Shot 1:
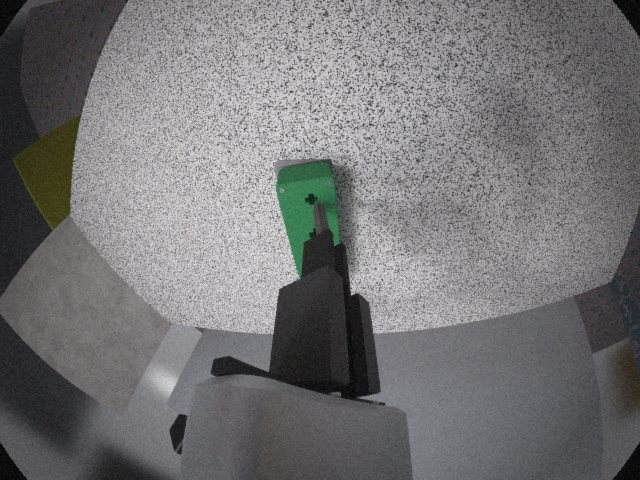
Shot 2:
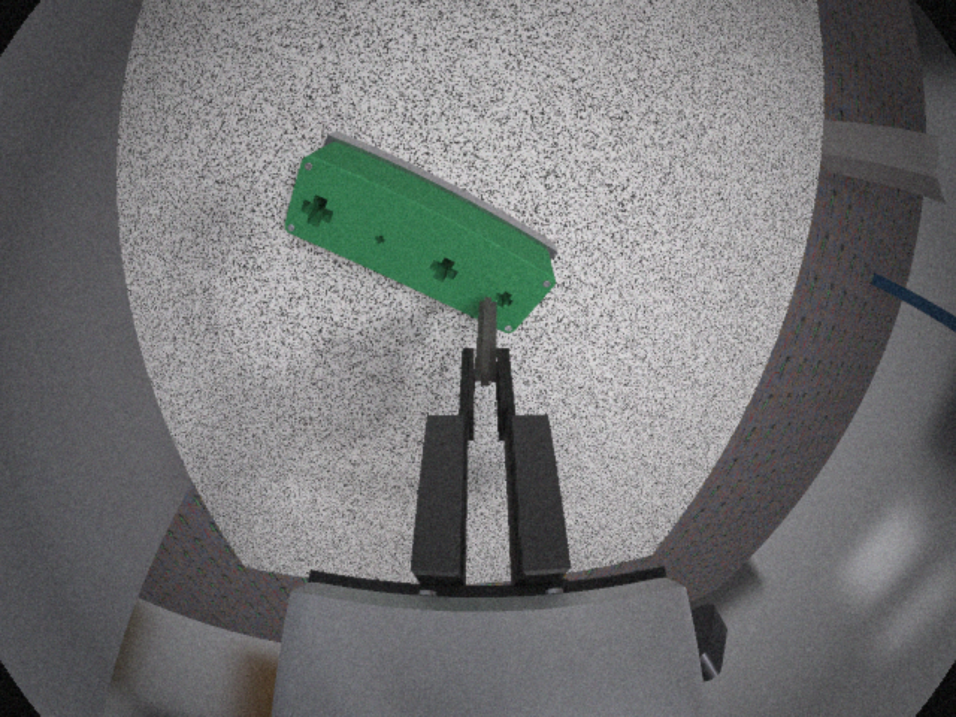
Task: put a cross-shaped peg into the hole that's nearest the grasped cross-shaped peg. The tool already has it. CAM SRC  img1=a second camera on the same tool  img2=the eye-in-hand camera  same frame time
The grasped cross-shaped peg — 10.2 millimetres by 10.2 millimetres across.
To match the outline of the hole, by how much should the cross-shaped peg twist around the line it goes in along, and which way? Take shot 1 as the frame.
Clockwise, 30°.
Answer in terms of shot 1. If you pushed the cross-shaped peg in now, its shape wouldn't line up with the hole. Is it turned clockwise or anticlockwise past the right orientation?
It's turned anticlockwise past it.
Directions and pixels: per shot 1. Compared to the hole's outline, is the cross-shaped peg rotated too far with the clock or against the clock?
against
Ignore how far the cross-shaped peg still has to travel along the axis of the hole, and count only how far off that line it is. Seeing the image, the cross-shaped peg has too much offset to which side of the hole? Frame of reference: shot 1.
The right
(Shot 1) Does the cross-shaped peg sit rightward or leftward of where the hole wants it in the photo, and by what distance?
Rightward, 5.3 mm
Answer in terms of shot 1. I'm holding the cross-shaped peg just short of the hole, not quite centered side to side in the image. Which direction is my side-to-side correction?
Leftward.
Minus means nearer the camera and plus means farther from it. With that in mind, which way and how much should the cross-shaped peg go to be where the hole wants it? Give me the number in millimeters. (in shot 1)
-7.3 mm
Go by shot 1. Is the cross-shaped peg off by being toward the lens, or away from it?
Away from the lens, 7.3 mm.
